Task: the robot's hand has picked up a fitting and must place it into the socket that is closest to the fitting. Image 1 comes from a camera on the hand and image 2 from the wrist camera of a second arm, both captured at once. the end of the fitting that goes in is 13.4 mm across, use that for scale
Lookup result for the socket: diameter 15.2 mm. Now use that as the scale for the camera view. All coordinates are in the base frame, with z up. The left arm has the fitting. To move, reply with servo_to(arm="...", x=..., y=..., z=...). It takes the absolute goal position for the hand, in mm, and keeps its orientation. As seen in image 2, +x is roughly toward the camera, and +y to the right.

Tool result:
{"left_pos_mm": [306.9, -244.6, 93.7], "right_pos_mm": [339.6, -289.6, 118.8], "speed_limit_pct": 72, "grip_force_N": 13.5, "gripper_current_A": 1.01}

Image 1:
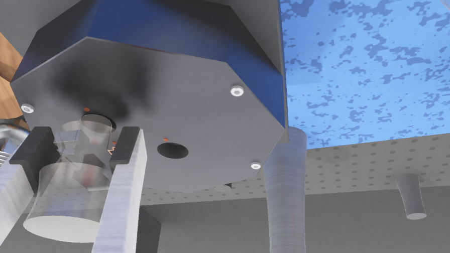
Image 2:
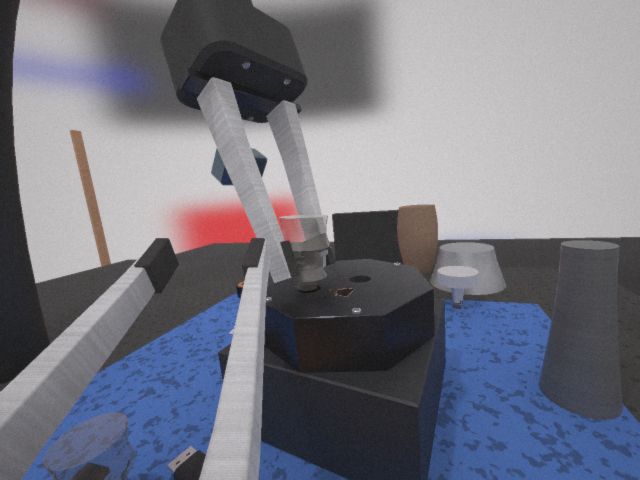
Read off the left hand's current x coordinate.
306.9 mm
